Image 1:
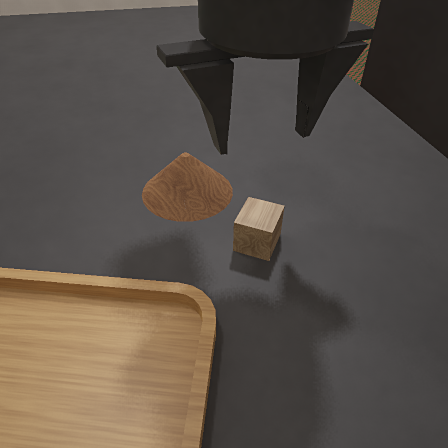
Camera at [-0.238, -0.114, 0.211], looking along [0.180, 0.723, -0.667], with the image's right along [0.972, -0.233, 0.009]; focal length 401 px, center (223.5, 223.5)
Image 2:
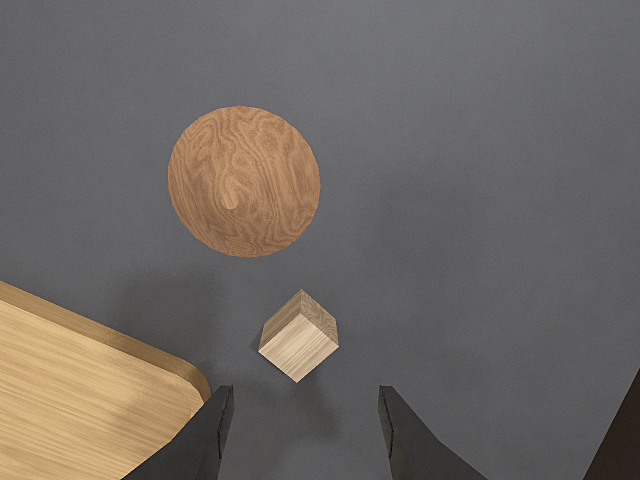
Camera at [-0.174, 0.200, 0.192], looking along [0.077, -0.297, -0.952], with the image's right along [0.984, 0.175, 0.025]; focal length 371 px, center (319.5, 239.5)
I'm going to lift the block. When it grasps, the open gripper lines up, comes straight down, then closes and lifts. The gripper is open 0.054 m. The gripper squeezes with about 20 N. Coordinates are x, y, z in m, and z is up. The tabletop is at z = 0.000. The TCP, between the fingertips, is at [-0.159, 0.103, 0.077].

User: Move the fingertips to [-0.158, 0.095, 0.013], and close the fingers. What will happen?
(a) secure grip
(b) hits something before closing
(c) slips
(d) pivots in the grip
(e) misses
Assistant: a
